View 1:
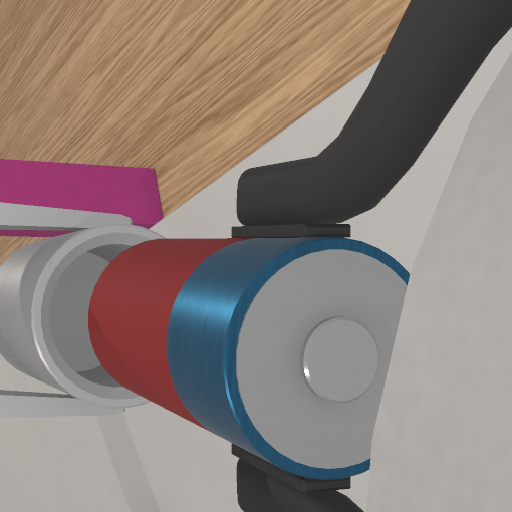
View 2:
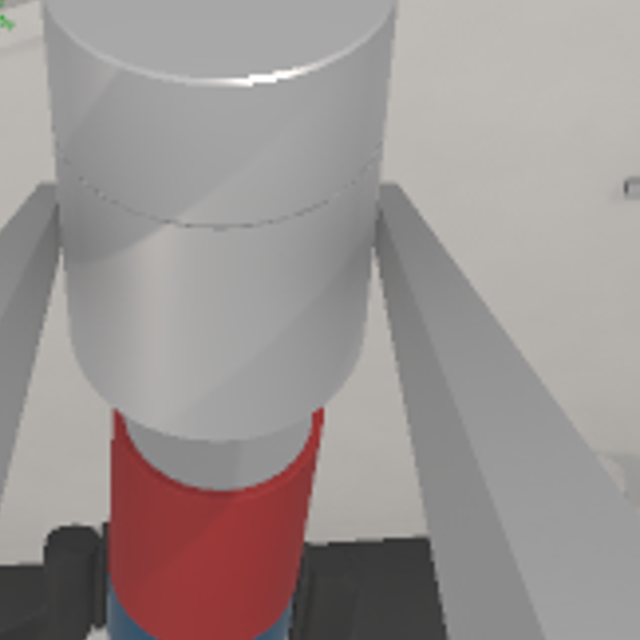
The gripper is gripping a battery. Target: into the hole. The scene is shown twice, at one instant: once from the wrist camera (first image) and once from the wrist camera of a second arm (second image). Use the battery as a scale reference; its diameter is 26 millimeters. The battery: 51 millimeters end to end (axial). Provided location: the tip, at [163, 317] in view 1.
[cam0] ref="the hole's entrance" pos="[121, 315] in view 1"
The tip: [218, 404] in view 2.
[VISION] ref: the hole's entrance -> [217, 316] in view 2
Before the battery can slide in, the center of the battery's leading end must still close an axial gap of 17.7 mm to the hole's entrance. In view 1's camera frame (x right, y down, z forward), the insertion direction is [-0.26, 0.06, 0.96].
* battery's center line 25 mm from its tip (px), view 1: [231, 333]
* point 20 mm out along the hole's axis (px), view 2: [217, 423]
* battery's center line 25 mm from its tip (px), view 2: [207, 521]
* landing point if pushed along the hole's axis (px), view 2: [219, 308]
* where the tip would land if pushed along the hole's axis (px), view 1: [127, 314]
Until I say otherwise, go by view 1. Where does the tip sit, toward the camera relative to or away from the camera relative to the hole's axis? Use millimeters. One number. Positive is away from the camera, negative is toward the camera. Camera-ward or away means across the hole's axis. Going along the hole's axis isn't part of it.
1.1
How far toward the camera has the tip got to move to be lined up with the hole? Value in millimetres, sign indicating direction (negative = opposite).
1.1
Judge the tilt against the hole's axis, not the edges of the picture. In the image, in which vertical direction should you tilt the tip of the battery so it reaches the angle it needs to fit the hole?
Down
